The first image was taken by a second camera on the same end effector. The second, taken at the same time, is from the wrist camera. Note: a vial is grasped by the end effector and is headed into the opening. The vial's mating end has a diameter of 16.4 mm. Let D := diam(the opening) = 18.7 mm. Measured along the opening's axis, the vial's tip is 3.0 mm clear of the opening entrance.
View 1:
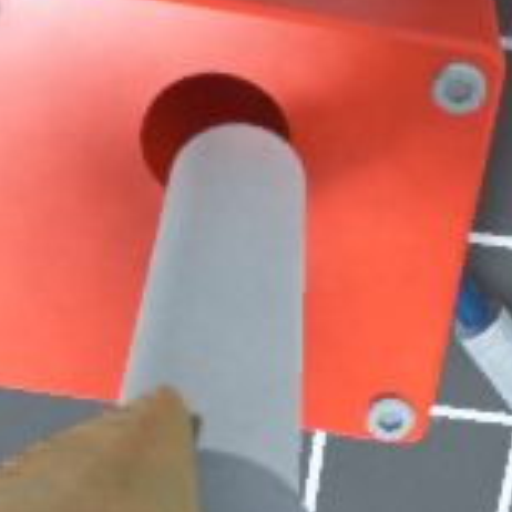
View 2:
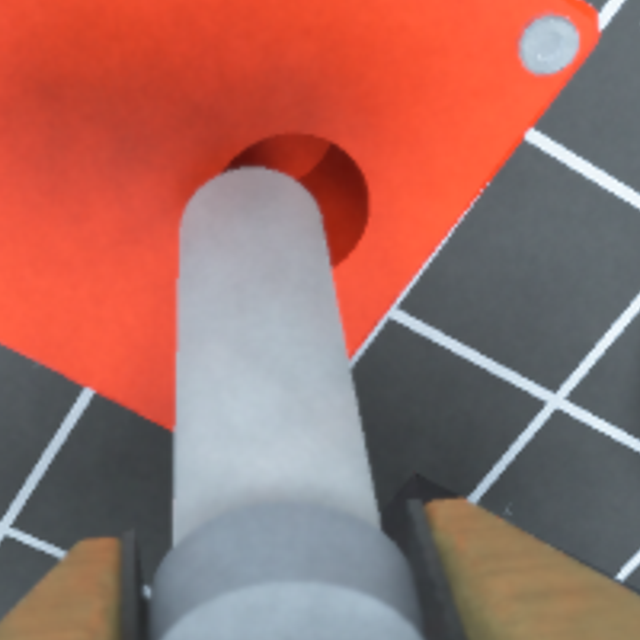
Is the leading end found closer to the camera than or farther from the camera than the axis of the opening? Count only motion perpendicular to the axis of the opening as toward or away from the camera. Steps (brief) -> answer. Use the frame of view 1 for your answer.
View 1: leading end at (238, 181), opening at (216, 142)
View 2: leading end at (250, 230), opening at (290, 210)
Let g be the gap along the axis, d the offset away from view 1's camera, and s the offset to the right in view 1
s ≈ 4.0 mm
In view 1 it looks 3.9 mm out along the axis: 0.44 g + 0.9 d - 0.02 s = 3.9
In view 2 it looks 1.0 mm out along the axis: 0.39 g - 0.75 d + 0.53 s = 1.0
Solving: g = 2.9 mm, d = 3.0 mm
=> Farther

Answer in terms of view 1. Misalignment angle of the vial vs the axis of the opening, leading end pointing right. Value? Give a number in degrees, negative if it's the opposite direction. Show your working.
Leading end at (238, 181)
50 mm back along its center line: (205, 446)
If it were straight, that would be at (171, 441)
The difference has a component of 34.9 px right
At about 11.49 px/mm, that's 34.9 / 11.49 = 3.0 mm
Its tail end leans asin(3.0 / 50) = 3° that way, so its leading end points left
=> -3

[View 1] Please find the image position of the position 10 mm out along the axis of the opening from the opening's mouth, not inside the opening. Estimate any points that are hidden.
(204, 178)

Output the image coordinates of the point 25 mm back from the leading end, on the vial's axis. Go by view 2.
(260, 343)

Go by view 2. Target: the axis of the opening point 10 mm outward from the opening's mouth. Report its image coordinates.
(299, 245)

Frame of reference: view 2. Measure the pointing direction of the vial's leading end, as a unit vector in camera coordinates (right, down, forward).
[0.01, -0.56, 0.83]

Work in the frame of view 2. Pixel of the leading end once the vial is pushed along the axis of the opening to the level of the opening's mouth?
(248, 220)

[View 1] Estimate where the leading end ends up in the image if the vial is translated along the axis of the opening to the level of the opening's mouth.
(241, 170)
